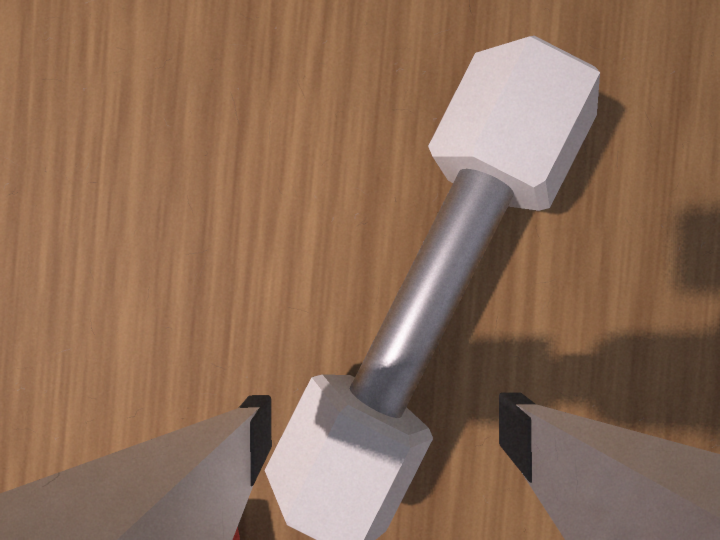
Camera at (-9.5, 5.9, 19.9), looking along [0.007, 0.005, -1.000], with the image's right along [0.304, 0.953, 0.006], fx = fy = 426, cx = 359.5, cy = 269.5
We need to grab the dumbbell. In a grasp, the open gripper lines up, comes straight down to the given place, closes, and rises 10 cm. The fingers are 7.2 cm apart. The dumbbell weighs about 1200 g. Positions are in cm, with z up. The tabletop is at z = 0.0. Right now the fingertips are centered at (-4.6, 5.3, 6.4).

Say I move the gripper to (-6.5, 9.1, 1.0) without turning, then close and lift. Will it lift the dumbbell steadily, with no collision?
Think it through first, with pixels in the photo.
Open fingertips: (365, 312) and (527, 310)
Their height above the table: 1.0 cm
Way in: clear.
The fingers overlap it by 2.6 cm from their tips.
Width at the pads: 3.1 cm
Once gripped, the pads press on it about 20° from head-on.
Weight: about 1200 g
Center of mass: (430, 292), 1.0 cm horizontally from the middle of where it's gripped
That's more twist than the pads can resist.
Answer: No.

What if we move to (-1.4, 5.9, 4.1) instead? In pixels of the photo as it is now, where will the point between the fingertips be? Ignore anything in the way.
(423, 476)

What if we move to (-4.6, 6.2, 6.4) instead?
(411, 412)

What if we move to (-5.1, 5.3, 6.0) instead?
(380, 403)

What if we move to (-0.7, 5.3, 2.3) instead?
(407, 475)
